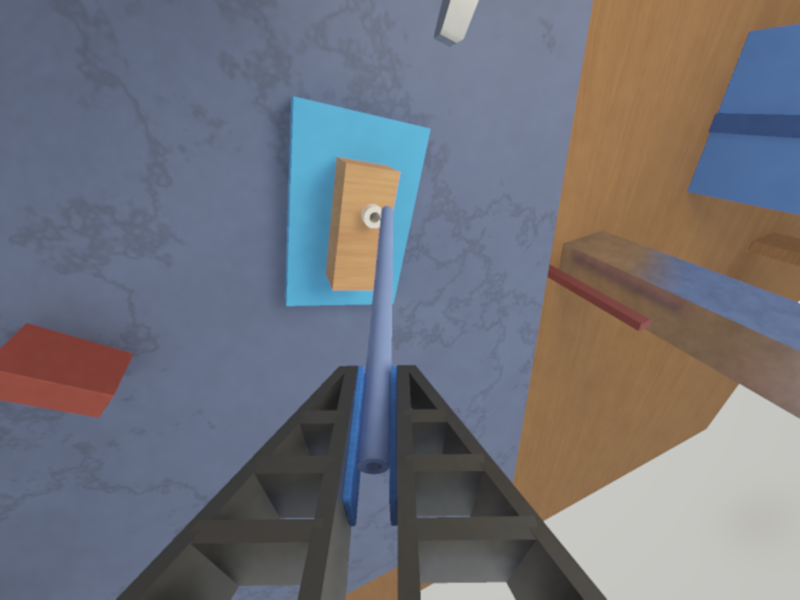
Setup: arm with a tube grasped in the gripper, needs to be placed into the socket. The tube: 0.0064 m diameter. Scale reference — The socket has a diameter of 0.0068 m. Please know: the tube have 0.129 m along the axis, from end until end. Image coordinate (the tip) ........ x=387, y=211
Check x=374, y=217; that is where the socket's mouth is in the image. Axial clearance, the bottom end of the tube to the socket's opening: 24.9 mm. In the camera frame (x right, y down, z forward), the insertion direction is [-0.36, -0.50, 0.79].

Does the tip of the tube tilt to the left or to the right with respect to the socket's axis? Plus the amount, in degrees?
21° right
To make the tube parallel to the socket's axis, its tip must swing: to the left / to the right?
Left
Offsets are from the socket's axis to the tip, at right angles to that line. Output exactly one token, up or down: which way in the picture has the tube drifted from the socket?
up
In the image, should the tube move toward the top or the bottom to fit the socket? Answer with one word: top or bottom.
bottom
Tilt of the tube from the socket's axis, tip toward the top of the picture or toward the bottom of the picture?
Up
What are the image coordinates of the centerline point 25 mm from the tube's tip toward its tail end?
x=385, y=232
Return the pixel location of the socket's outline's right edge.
x=380, y=217
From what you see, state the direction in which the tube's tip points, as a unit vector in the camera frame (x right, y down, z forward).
[-0.01, -0.60, 0.80]
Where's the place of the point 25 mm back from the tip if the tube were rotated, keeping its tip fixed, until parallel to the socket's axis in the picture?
x=405, y=226
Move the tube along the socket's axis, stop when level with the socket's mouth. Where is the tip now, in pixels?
x=372, y=199
